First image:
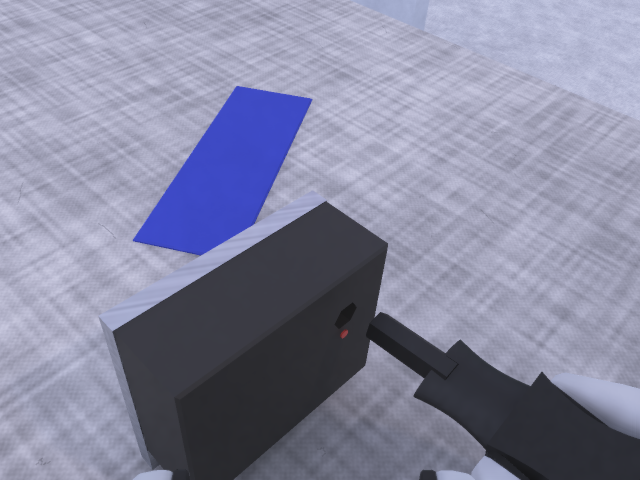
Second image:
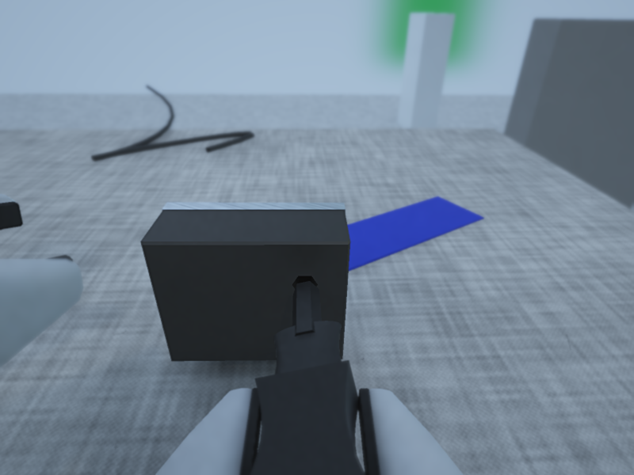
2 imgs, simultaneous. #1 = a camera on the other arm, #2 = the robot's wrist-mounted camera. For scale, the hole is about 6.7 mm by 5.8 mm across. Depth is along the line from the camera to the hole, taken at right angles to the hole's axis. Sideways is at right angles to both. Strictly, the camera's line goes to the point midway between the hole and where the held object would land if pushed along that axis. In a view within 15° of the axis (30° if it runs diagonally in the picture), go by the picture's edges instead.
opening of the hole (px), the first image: (345, 315)
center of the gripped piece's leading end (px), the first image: (375, 324)
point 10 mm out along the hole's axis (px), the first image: (383, 345)
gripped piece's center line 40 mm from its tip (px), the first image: (572, 461)
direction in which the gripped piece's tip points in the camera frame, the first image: [-0.72, -0.46, 0.52]
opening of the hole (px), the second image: (304, 284)
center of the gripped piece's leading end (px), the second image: (306, 291)
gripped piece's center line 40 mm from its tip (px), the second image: (310, 450)
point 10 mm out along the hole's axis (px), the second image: (304, 310)
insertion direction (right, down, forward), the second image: [-0.02, -0.51, 0.86]
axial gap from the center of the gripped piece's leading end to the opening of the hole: 7.2 mm
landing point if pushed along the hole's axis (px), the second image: (306, 273)
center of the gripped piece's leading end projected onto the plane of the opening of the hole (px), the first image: (348, 303)

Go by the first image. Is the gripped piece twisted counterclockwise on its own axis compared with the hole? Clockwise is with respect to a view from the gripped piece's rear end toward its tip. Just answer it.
yes

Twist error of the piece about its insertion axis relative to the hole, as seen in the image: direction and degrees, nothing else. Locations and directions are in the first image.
counterclockwise 13°

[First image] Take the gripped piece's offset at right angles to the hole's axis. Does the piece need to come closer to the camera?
No.

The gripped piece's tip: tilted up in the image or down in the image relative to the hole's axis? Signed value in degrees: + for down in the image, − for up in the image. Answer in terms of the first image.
3

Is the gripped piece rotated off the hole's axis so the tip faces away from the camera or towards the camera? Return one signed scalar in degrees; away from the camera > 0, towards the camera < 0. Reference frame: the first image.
3

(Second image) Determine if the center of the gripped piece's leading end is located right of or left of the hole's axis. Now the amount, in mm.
right, 0.3 mm
